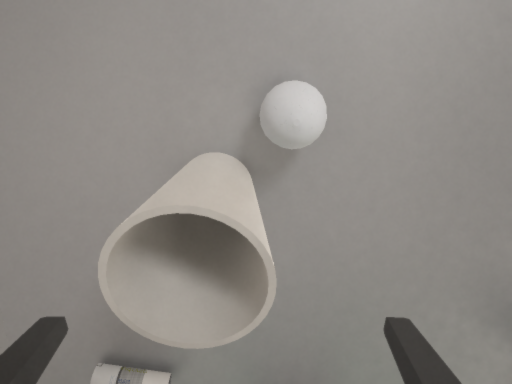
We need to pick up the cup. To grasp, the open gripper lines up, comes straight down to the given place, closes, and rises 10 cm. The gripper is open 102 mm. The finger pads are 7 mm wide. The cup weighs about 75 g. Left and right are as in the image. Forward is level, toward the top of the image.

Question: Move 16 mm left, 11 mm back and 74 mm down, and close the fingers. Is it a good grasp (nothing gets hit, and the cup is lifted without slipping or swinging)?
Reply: Yes

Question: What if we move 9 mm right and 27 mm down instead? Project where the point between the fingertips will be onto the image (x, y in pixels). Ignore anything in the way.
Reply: (253, 269)

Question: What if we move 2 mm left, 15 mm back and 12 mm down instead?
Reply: (225, 327)

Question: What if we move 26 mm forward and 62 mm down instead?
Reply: (235, 177)

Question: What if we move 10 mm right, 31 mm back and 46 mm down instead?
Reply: (256, 297)

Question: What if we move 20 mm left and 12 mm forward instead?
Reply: (159, 293)

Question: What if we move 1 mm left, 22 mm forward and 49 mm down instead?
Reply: (231, 197)

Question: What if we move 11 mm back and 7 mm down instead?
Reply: (228, 330)

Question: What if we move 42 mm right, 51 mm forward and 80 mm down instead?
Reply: (322, 115)
